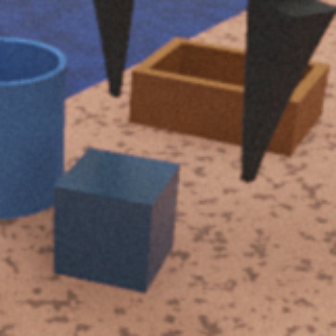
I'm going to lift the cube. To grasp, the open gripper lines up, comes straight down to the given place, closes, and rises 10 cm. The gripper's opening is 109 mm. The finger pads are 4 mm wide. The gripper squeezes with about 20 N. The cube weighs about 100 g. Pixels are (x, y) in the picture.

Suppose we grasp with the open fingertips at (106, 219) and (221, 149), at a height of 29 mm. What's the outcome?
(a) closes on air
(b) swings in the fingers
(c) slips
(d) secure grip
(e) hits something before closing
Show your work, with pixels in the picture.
Way in: a finger hits the cube at (104, 182).
Answer: e
